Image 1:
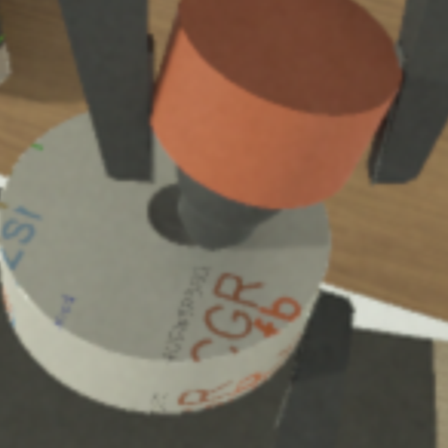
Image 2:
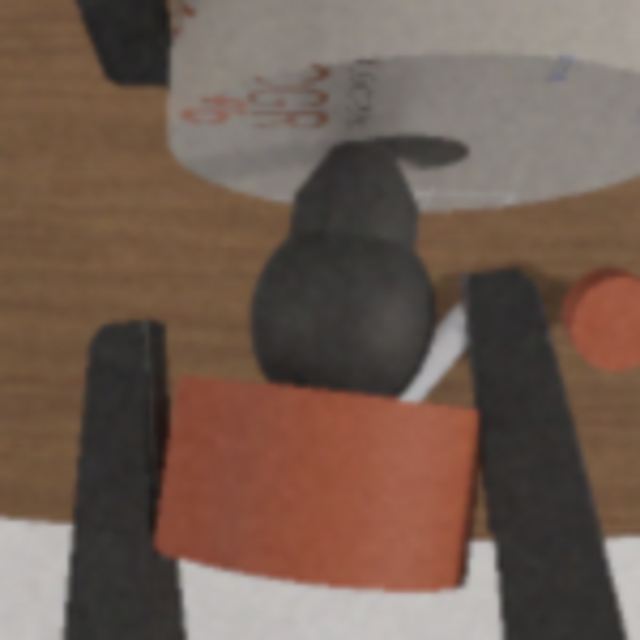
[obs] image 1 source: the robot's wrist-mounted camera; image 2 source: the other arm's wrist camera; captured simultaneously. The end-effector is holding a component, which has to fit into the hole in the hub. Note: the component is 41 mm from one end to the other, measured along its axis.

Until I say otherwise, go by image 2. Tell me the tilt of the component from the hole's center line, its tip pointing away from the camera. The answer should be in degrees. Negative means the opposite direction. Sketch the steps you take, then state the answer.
If it were straight, the component would be seen about 73° from end-on
It's seen about 76° from end-on
Its tail end leans 76 - 73 = 3° further from the camera, so its tip points nearer to the camera
=> -3
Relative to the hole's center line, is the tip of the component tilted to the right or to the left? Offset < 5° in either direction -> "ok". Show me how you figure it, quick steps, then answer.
Tip at [363, 149]
30 mm back along its center line: [325, 455]
If it were straight, that would be at [367, 457]
The difference has a component of 42.2 px to the left
At about 10.72 px/mm, that's 42.2 / 10.72 = 3.9 mm
Its tail end leans asin(3.9 / 30) = 7° that way, so its tip points to the right
=> right
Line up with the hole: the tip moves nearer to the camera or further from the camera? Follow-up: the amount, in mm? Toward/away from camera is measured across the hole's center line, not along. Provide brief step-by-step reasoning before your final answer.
Image 2: tip at [363, 149], hole at [404, 154]
Image 1: tip at [208, 235], hole at [188, 213]
Let g be the gap along the axis, d the offset away from image 2's camera, and s the offset to the right in image 2
s ≈ -4.1 mm
In image 2 it looks -0.6 mm out along the axis: 0.96 g + 0.28 d = -0.6
In image 1 it looks -2.9 mm out along the axis: 0.65 g + 0.76 d + 0.08 s = -2.9
Solving: g = 0.5 mm, d = -3.8 mm
=> further, 3.8 mm
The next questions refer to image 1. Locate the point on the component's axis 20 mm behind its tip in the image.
[245, 147]
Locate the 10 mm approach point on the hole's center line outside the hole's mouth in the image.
[195, 171]
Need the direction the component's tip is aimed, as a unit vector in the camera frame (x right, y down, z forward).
[-0.22, 0.68, 0.70]
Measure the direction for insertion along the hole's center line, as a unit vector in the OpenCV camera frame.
[-0.08, 0.70, 0.71]
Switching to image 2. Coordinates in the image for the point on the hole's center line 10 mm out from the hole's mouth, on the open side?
[406, 250]
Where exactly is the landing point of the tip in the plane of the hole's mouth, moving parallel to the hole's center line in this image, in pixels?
[363, 144]
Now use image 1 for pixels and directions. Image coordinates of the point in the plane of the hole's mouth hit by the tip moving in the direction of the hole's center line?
[208, 237]
